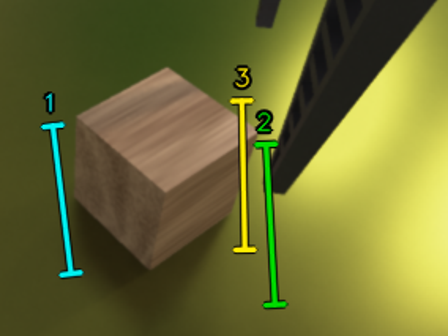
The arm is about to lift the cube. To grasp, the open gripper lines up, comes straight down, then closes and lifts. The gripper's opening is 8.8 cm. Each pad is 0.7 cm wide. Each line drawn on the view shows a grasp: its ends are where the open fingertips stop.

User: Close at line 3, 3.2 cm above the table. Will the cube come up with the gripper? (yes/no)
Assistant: no
